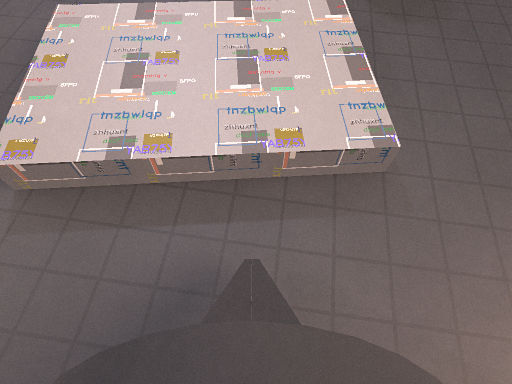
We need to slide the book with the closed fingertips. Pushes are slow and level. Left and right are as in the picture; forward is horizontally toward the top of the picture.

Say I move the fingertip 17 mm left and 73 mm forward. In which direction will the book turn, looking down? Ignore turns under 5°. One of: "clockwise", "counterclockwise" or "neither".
neither

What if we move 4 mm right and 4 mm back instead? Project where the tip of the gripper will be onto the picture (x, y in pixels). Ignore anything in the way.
(262, 274)
